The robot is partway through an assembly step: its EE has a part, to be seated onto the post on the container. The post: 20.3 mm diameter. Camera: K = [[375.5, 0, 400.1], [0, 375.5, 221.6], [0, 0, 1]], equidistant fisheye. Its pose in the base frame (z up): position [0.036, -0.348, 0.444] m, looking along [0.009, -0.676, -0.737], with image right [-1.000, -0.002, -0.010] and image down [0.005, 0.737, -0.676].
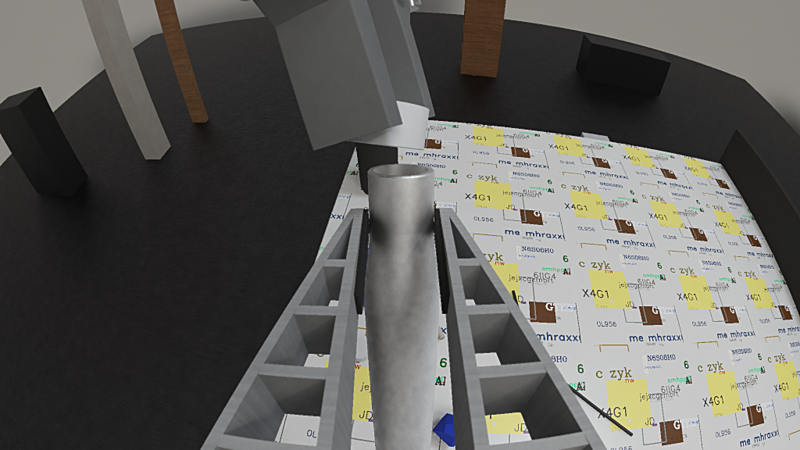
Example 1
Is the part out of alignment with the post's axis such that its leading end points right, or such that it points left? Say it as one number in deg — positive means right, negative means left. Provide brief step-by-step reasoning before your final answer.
Leading end at (379, 144)
10 mm back along its center line: (383, 110)
If it were straight, that would be at (378, 110)
The difference has a component of 4.9 px right
At about 3.47 px/mm, that's 4.9 / 3.47 = 1.4 mm
Its tail end leans asin(1.4 / 10) = 8° that way, so its leading end points left
So: -8

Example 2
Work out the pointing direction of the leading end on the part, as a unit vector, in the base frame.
[0.14, 0.58, -0.81]

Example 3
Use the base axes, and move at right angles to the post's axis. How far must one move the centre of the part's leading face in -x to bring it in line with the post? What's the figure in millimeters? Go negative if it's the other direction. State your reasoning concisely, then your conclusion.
Move right ≈ 6.3 mm, along [-1.00, -0.03, -0.02]
Move away from the camera ≈ 2.2 mm, along [0.04, -0.88, -0.46]
x: 6.3 × -1.0 + 2.2 × 0.04 = -6.2 mm
So: +6.2

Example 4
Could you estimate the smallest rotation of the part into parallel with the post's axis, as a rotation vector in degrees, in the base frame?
[-8, 7, 4]

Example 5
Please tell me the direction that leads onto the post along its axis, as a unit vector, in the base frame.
[0.00, 0.46, -0.89]

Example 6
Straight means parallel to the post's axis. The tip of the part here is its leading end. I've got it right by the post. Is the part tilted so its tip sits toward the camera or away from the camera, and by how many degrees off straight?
Tip toward the camera, 8°

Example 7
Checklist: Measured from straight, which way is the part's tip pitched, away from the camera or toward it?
The tip is pitched 8° toward the camera.
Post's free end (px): (401, 169)
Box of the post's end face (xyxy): [368, 163, 433, 176]
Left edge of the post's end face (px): (368, 170)
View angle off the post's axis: 78°
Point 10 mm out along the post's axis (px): (400, 136)
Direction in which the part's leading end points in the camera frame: [-0.13, 0.97, 0.21]
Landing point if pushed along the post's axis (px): (379, 171)
